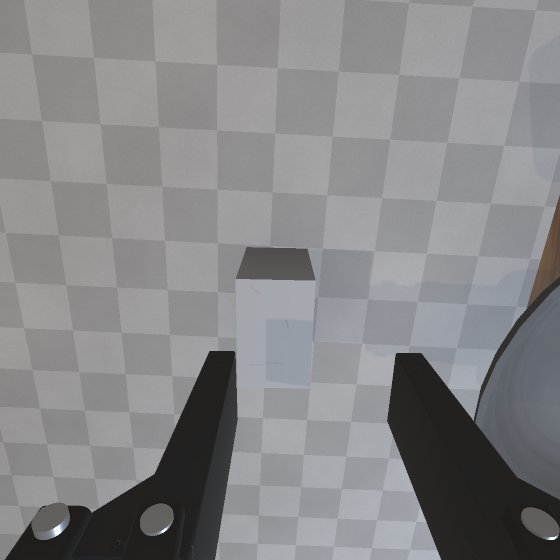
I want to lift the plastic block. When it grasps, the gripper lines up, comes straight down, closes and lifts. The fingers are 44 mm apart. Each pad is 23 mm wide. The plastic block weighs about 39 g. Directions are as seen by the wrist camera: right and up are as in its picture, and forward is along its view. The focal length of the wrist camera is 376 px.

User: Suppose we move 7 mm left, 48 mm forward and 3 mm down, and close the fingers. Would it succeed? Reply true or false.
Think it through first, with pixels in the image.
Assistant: Open fingertips: [232, 361] and [339, 363]
Their height above the table: 20 mm
Way in: clear.
The fingers overlap it by 21 mm from their tips.
Width at the pads: 25 mm
Once gripped, the pads press on it head-on.
Weight: about 39 g
Center of mass: [275, 311], 18 mm horizontally from the middle of where it's gripped
The pads can hold that.
Answer: true

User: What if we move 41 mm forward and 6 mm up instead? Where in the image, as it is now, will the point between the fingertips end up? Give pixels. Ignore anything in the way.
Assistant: [304, 342]

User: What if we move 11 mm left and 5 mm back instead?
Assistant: [276, 393]

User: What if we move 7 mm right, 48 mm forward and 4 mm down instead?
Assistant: [320, 365]

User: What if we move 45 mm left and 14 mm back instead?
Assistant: [137, 404]
